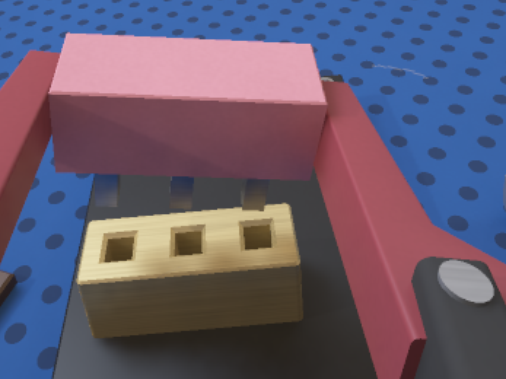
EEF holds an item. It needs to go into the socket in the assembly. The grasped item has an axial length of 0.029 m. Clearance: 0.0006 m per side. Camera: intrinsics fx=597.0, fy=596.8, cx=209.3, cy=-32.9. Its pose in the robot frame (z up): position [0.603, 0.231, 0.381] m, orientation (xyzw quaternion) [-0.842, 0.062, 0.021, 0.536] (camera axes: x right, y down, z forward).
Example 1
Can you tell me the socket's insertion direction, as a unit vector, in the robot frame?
[0.00, 0.00, -1.00]

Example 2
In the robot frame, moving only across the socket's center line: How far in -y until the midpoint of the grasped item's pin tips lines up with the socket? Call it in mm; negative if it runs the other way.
0.5

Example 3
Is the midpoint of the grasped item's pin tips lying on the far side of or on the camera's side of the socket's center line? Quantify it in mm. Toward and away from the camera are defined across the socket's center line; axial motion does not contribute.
0.5 mm to the far side

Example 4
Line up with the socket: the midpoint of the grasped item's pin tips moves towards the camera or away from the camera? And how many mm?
0.5 mm towards

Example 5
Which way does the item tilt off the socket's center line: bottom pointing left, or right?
left

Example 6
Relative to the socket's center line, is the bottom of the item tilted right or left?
left

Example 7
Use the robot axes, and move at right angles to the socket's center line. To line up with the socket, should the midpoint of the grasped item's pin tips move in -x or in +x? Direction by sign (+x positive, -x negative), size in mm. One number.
0.2

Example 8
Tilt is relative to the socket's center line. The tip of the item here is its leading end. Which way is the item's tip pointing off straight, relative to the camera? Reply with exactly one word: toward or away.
away

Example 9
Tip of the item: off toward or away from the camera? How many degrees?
Away, 7.5°

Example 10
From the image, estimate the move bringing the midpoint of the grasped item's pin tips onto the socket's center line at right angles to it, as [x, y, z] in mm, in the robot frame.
[0.2, -0.5, 0.0]
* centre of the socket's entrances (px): (188, 240)
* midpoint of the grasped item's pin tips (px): (180, 199)
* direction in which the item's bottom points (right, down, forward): [-0.07, 0.85, 0.52]
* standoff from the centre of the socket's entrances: 9.1 mm
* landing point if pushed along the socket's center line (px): (186, 238)
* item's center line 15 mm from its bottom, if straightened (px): (168, 128)
